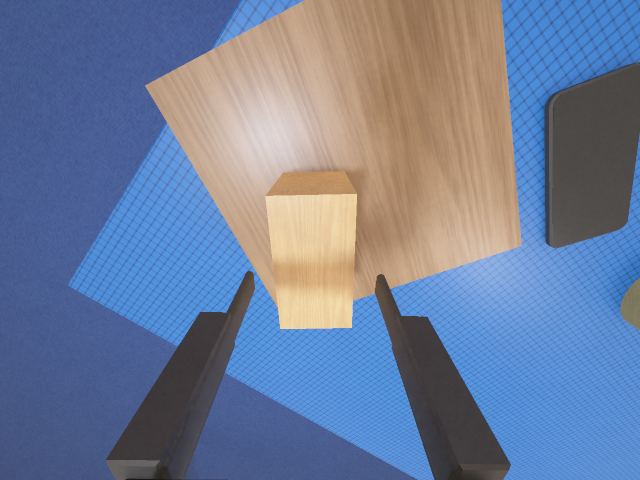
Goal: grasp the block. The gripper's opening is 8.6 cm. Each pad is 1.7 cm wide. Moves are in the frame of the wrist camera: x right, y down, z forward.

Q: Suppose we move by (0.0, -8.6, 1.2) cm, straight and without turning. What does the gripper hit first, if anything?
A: Nothing

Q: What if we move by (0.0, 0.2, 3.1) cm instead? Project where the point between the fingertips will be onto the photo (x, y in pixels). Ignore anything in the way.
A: (315, 278)

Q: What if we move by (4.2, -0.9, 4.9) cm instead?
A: (362, 263)

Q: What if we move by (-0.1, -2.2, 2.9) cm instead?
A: (314, 249)

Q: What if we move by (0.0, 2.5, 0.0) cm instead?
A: (315, 317)

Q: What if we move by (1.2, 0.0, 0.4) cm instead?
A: (331, 281)

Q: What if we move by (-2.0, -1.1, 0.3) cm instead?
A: (288, 265)

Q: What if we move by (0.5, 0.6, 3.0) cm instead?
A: (322, 282)

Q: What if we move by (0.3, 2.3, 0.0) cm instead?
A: (320, 314)
